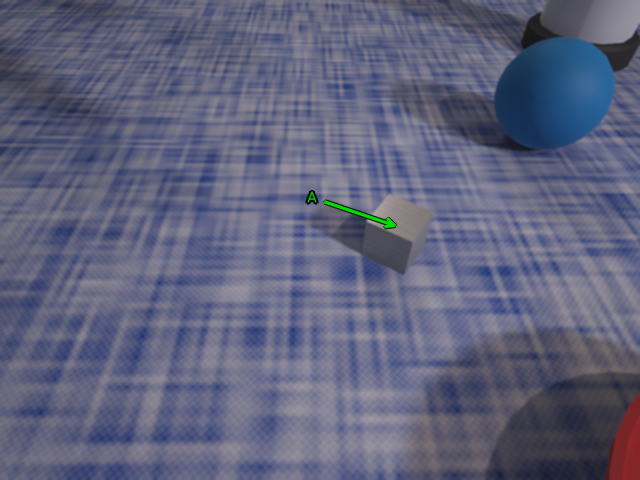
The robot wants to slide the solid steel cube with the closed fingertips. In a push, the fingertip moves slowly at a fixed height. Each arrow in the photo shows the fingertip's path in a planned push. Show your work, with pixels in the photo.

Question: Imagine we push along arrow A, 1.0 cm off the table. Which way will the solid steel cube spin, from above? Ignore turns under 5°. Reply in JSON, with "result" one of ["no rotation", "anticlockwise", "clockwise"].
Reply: Center of mass: (396, 234)
Path: (325, 202) to (394, 225)
Looking along the push, its line passes 0.7 cm left of the center of mass.
Pushing on the left turns it clockwise.
Answer: {"result": "clockwise"}
